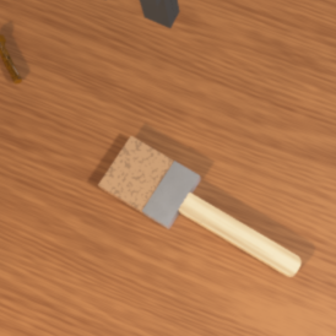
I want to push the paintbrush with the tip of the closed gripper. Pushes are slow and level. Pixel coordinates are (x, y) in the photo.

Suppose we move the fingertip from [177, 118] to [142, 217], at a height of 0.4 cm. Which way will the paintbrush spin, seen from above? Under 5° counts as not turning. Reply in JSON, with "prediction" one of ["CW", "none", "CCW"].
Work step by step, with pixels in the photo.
In the photo, it goes mostly down.
The center of mass is at [184, 202].
The push's line passes left of the center of mass.
Pushing down, left of the center of mass, turns it counterclockwise.
Answer: {"prediction": "CCW"}
